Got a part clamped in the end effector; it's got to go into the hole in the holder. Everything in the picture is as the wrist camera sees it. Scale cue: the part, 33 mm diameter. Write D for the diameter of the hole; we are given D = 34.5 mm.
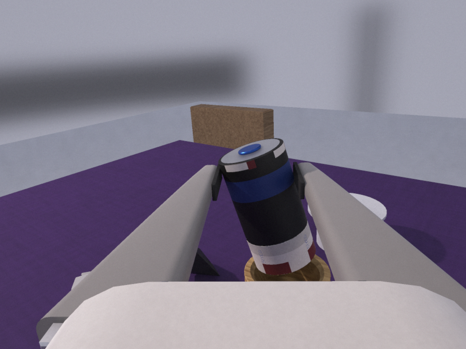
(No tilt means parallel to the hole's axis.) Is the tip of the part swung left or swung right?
It's swung right.
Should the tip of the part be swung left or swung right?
It should be swung left.
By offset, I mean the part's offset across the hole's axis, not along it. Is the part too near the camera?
No
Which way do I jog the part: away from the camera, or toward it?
toward
